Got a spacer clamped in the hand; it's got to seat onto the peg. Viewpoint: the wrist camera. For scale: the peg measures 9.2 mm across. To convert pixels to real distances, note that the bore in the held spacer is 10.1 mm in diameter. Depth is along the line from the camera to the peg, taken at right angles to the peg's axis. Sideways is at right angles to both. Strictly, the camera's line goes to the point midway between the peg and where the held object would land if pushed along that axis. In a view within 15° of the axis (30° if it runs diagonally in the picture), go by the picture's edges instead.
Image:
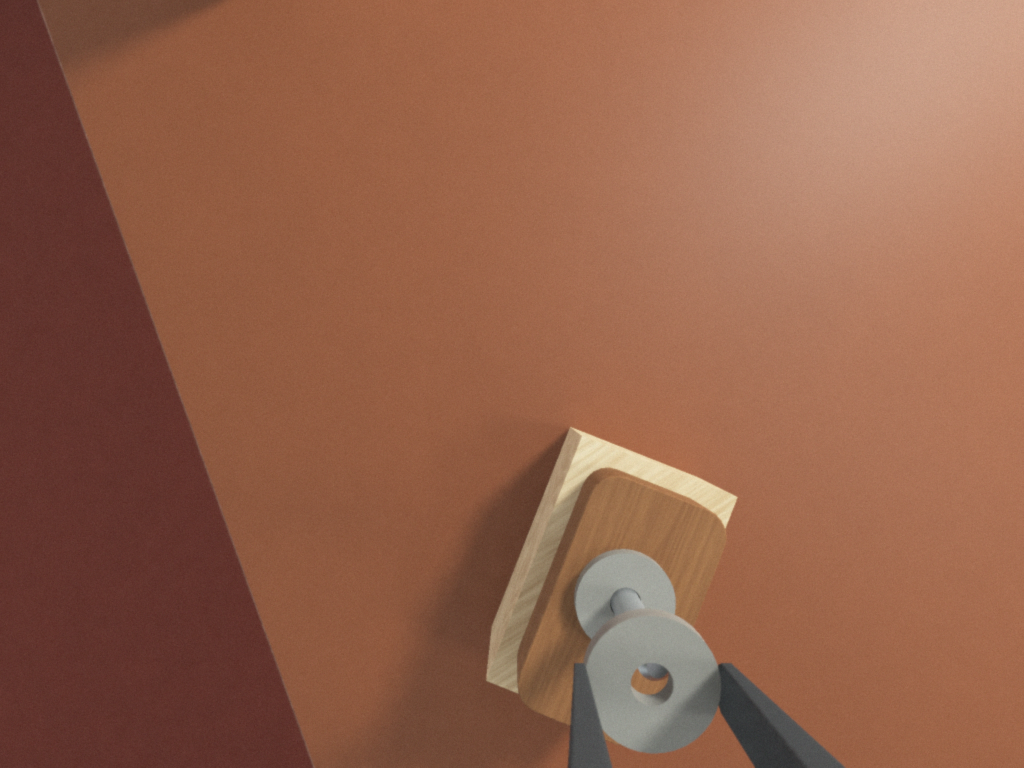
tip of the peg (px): (657, 667)
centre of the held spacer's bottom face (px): (647, 673)
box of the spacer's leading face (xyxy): [582, 607, 713, 740]
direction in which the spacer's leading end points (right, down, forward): [0.04, 0.03, 1.00]
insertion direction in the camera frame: [0.01, 0.01, 1.00]
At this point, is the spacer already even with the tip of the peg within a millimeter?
yes
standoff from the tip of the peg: 0.7 mm
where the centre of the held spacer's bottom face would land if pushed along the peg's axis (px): (646, 671)
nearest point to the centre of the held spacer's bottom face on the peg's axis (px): (658, 669)
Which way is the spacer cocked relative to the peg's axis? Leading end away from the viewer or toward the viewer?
away
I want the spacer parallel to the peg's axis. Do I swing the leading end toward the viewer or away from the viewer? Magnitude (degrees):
2° toward
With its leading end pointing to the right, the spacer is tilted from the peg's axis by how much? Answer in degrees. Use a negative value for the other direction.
1
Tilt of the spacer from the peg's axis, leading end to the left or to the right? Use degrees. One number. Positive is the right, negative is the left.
1
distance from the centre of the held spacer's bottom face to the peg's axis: 2.9 mm
